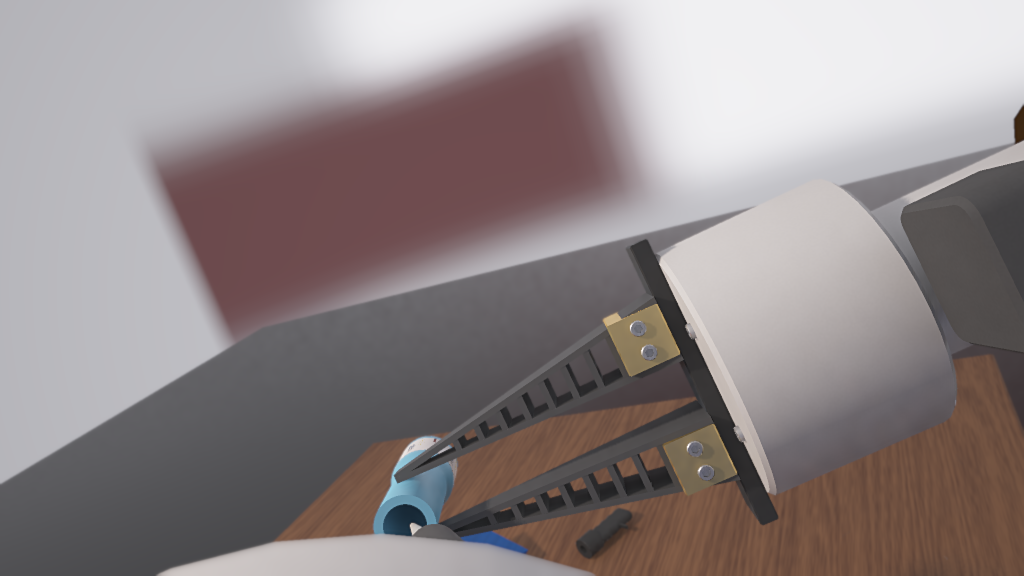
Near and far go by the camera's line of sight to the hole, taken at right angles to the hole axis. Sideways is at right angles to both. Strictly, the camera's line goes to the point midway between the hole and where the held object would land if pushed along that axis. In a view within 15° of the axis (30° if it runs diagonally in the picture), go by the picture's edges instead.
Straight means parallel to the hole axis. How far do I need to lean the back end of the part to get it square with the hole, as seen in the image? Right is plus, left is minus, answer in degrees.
-8°
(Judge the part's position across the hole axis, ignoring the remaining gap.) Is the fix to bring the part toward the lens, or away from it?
Away from the lens, 4.9 mm.
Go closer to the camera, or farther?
Farther.
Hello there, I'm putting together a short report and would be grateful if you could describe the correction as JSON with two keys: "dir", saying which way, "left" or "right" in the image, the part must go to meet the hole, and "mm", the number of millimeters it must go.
{"dir": "left", "mm": 2.0}
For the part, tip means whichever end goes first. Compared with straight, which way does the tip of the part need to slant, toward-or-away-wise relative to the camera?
Toward the camera
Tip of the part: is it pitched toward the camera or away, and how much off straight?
Away, 13°
